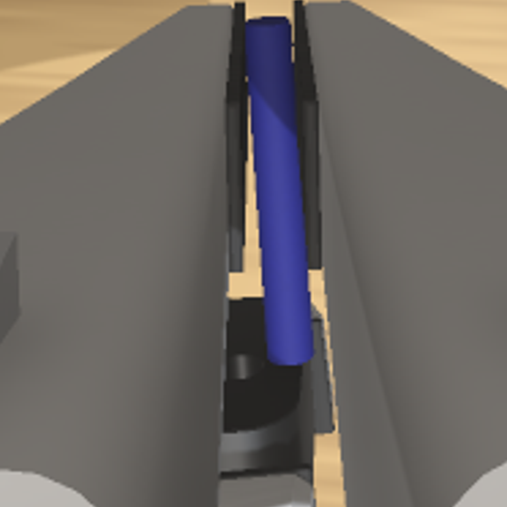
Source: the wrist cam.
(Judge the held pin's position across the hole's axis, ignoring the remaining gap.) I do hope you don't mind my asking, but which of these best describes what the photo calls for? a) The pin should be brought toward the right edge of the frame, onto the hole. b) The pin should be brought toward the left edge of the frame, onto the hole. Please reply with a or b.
b

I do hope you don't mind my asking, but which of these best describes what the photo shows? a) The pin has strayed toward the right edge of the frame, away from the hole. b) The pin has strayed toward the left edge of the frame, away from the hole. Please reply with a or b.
a
